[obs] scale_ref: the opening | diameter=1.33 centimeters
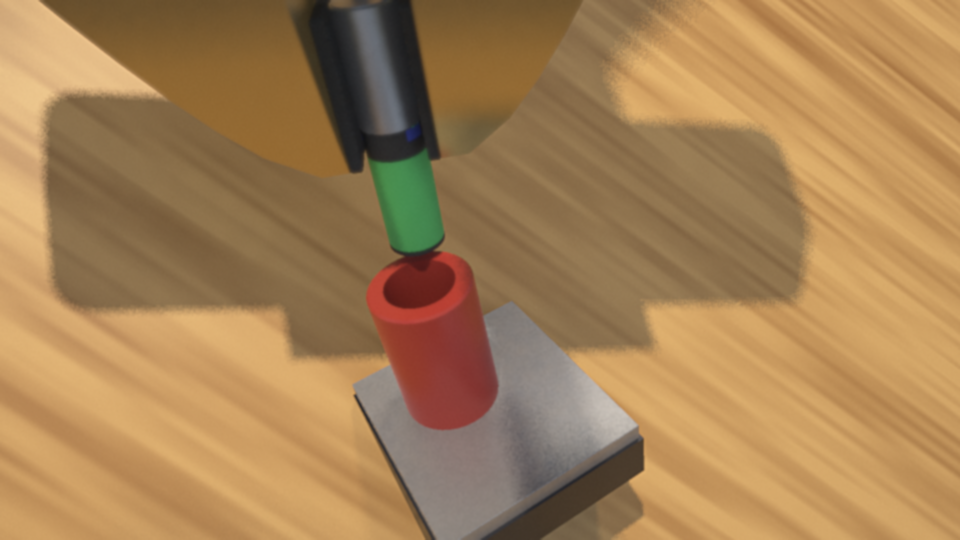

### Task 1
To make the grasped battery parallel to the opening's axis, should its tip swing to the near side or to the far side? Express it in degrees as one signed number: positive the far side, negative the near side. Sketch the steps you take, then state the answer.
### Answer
Tip at [417, 241]
30 mm back along its center line: [383, 88]
If it were straight, that would be at [374, 91]
The difference has a component of 0.2 px to the far side
At about 2.34 px/mm, that's 0.2 / 2.34 = 0.1 mm
Its tail end leans asin(0.1 / 30) = 0° that way
Final answer: 0
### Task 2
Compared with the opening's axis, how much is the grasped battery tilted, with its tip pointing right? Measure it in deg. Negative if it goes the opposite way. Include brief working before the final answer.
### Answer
Tip at [417, 241]
30 mm back along its center line: [383, 88]
If it were straight, that would be at [374, 91]
The difference has a component of 9.5 px right
At about 6.29 px/mm, that's 9.5 / 6.29 = 1.5 mm
Its tail end leans asin(1.5 / 30) = 3° that way, so its tip points left
Final answer: -3
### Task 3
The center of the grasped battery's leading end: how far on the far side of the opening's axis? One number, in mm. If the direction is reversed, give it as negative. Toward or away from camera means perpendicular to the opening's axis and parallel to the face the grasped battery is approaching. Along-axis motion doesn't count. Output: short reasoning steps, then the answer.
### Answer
Tip at [417, 241], opening at [419, 283]
Gap along the axis ≈ 1.7 mm
Pushed straight in, it lands at [419, 248]
Its miss has a component of 33.4 px to the far side
Scale that way ≈ 3.23 px/mm
Offset = 33.4 / 3.23 = 10.3 mm
Final answer: 10.3
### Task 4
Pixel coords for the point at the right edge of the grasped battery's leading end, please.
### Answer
[443, 234]
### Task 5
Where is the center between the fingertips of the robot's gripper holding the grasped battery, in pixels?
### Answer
[396, 149]
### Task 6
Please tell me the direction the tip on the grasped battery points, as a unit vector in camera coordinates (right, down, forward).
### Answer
[0.12, 0.78, 0.61]
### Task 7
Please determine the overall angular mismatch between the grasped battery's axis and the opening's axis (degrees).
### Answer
3°
